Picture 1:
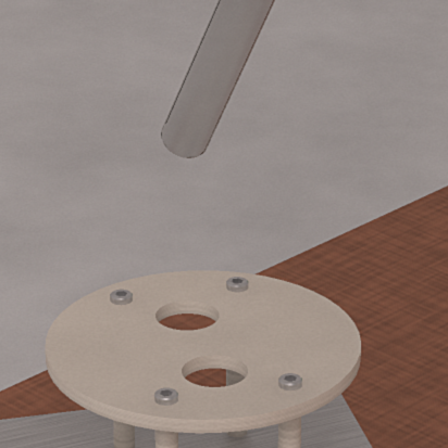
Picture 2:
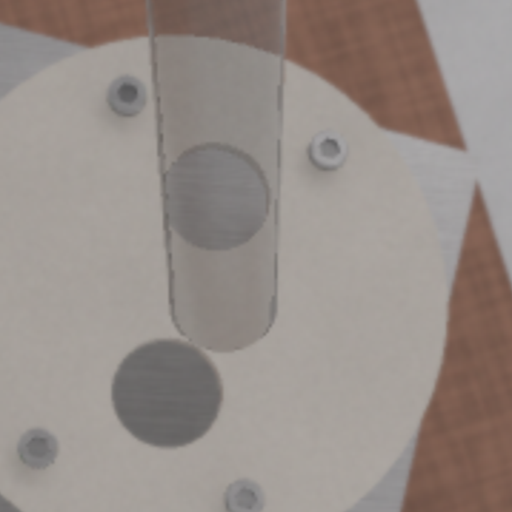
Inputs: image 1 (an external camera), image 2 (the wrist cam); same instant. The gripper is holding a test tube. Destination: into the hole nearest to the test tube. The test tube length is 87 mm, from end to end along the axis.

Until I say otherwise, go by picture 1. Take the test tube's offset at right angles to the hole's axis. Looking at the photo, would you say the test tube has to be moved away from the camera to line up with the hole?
Yes
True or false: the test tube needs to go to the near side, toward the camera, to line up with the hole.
False
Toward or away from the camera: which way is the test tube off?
Toward the camera
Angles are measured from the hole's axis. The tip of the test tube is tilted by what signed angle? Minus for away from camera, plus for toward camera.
-22°
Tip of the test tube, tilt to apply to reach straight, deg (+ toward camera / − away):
22°
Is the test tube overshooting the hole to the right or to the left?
left
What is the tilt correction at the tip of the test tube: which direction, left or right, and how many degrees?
Right, 18°
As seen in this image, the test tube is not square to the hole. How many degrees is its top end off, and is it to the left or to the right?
18 degrees, to the right
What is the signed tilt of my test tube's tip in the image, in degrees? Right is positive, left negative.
-18°
